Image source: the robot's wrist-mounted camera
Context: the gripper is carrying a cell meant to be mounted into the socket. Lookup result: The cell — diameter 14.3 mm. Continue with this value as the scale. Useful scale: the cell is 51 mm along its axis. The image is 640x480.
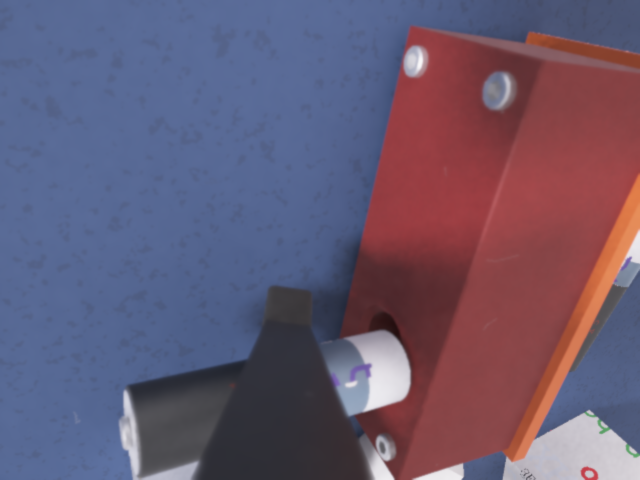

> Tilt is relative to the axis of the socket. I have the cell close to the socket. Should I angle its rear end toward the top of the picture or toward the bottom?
Top
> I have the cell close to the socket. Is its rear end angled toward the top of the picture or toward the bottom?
Bottom
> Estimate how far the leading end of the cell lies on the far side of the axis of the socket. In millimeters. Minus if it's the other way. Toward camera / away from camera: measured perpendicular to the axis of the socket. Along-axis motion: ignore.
-4.5
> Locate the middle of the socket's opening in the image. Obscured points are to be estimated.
[379, 346]
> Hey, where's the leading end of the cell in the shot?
[389, 365]
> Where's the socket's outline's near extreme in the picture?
[398, 342]
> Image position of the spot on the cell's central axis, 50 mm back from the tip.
[130, 431]
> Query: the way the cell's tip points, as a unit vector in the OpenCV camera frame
[0.88, -0.09, 0.47]
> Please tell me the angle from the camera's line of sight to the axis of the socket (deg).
59°
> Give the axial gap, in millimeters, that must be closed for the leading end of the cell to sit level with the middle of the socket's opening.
1.4 mm
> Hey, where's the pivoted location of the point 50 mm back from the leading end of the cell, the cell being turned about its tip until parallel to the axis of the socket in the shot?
[128, 416]
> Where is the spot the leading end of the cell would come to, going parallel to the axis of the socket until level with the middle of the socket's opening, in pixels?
[394, 363]
